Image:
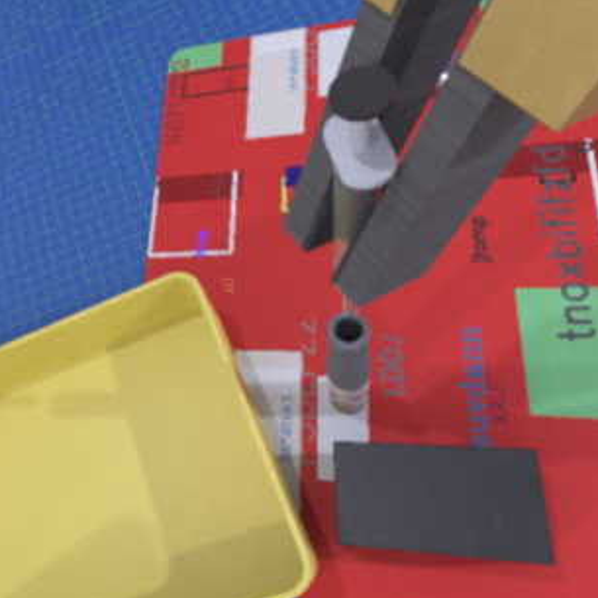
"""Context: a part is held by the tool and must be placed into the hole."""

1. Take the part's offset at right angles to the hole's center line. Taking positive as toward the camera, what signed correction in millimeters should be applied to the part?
+2.5 mm
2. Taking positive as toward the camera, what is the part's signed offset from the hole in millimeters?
-2.5 mm
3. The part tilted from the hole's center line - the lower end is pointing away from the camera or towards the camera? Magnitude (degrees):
towards, 3°
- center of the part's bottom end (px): [350, 312]
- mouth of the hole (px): [348, 329]
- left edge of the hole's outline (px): [333, 329]
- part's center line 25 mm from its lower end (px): [352, 277]
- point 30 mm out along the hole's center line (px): [348, 295]
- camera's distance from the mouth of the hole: 20.6 cm
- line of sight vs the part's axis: 23°
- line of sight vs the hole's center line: 18°
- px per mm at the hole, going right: 3.4
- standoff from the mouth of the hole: 9.4 mm
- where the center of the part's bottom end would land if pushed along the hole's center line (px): [350, 322]
